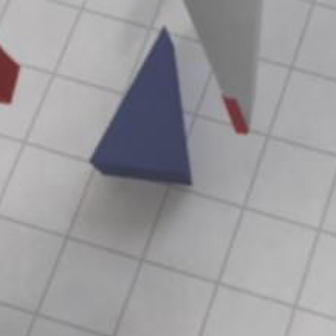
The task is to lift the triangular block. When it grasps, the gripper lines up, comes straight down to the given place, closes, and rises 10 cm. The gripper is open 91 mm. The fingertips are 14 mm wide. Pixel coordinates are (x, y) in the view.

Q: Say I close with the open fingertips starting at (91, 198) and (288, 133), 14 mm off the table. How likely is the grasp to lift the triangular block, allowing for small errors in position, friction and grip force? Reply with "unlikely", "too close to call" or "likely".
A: too close to call
